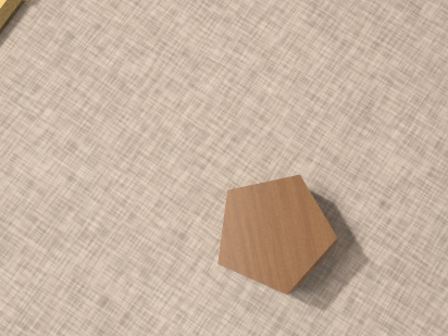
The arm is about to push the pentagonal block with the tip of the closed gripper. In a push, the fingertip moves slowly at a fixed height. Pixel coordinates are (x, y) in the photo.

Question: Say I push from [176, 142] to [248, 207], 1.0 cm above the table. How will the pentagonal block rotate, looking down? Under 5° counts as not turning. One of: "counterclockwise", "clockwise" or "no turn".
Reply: no turn
